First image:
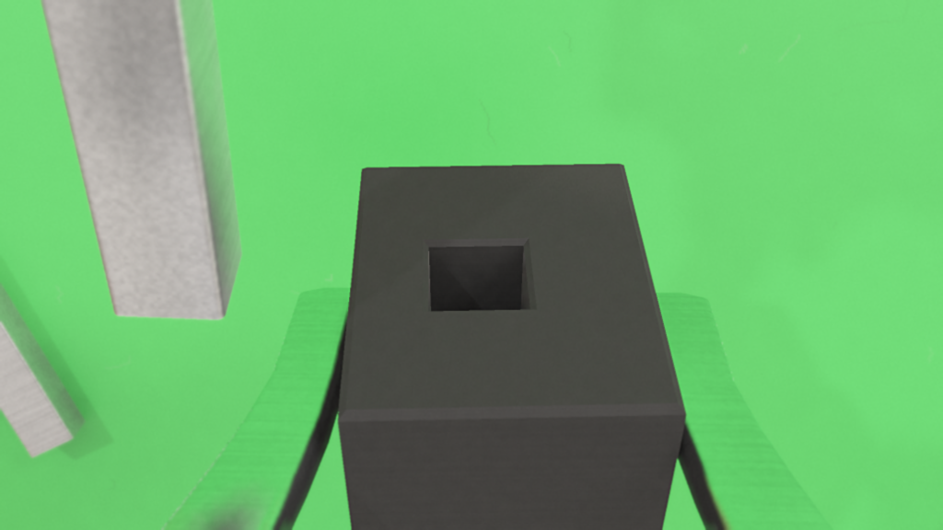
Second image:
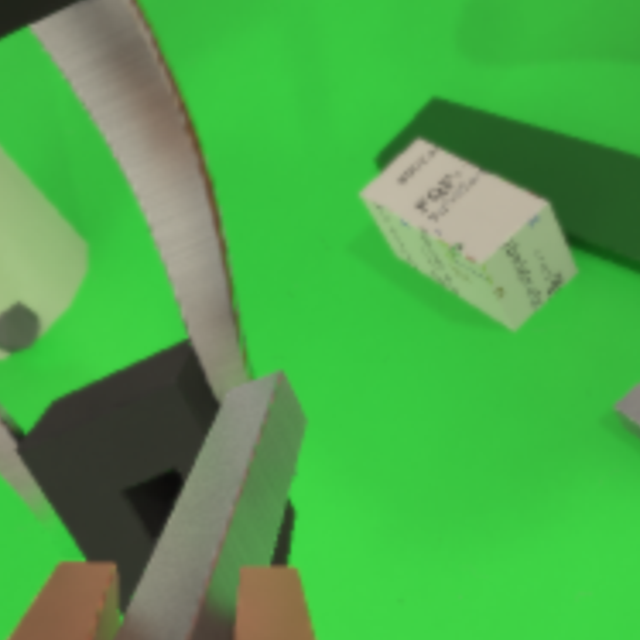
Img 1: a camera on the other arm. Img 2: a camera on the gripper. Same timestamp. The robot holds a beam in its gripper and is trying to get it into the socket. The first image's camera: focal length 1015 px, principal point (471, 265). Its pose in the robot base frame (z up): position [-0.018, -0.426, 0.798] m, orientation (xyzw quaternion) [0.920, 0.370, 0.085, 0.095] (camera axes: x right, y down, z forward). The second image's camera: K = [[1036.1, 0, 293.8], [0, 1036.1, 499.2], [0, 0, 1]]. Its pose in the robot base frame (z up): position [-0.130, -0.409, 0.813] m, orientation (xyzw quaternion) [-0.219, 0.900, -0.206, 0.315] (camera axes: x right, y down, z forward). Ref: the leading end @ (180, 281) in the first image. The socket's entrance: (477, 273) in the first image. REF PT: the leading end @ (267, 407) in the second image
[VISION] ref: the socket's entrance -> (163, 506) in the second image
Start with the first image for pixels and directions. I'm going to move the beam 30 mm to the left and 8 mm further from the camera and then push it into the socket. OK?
No. That move goes the wrong way. Tilt the beam's back end 3° to the left, pivoting on its leading end. Shift the beam 30 mm to the right and 8 mm further from the camera. Then guide it straight in.
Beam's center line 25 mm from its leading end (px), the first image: (138, 38)
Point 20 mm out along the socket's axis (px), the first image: (478, 117)
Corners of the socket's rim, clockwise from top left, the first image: (428, 243), (523, 241), (530, 305), (428, 307)
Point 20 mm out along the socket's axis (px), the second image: (141, 562)
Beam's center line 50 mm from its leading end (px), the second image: (207, 575)
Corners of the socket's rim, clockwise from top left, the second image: (122, 492), (175, 469), (204, 519), (152, 541)
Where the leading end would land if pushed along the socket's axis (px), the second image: (273, 384)
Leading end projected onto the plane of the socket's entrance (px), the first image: (199, 359)
